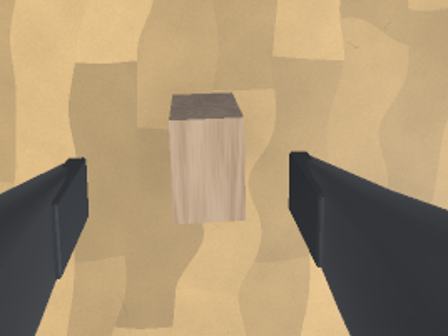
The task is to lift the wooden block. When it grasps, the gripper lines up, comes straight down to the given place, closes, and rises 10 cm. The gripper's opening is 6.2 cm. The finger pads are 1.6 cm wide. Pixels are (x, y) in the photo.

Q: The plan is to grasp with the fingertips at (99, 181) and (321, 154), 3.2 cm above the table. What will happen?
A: The fingers miss it, and close on air.
